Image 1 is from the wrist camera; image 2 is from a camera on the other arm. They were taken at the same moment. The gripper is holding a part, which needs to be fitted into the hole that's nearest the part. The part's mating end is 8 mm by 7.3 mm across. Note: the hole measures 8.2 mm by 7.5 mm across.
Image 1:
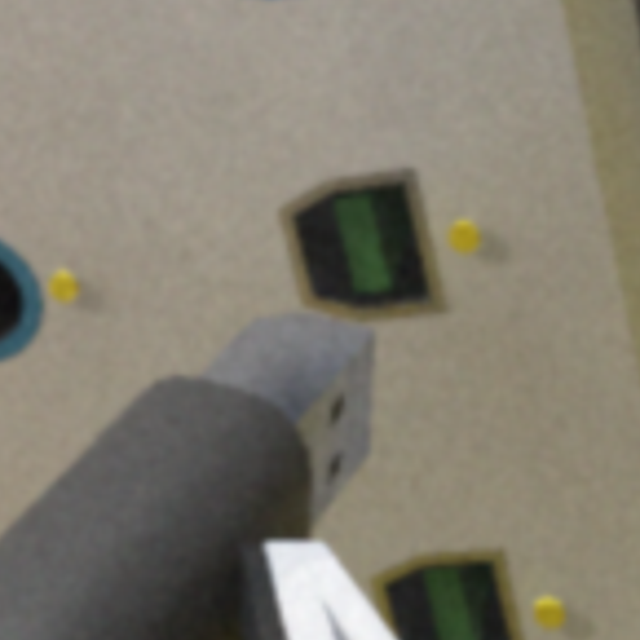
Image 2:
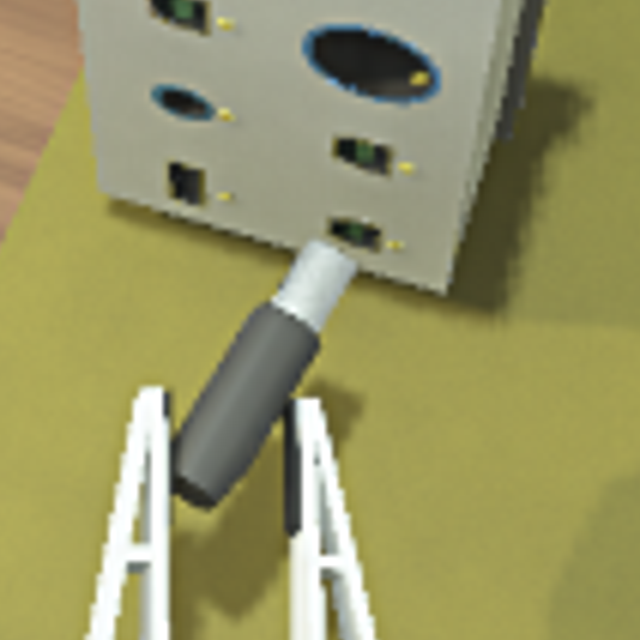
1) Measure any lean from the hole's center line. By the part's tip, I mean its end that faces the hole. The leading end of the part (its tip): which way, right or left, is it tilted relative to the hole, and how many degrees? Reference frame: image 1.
Right, 10°
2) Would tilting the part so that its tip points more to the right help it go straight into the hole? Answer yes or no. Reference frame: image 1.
no
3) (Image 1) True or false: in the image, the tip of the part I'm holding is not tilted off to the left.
True
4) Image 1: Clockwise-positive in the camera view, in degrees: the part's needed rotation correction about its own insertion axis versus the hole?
-16°
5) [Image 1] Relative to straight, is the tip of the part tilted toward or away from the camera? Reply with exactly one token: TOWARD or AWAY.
TOWARD
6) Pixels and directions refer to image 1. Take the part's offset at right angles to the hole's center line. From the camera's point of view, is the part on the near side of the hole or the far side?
The far side.
